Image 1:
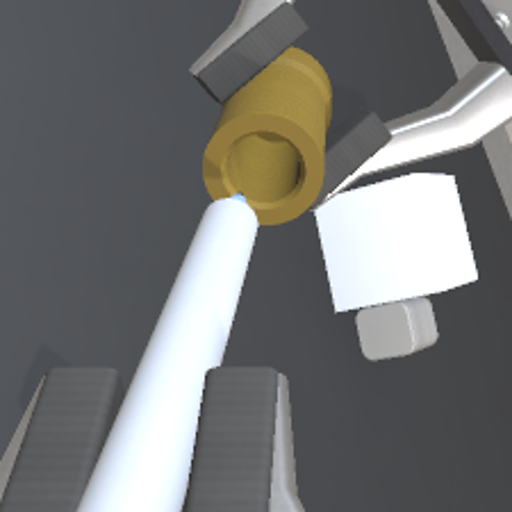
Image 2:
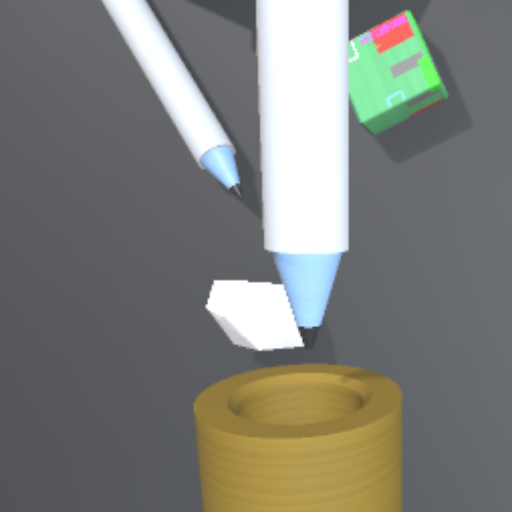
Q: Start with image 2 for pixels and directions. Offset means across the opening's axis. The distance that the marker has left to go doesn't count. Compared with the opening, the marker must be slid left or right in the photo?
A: Left
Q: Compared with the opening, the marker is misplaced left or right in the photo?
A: Right
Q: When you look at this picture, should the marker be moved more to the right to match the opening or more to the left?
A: left
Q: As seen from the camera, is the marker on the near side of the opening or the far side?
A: far
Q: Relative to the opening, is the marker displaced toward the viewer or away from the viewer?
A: Away from the viewer
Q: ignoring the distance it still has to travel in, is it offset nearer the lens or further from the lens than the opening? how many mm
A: further from the lens, 6 mm
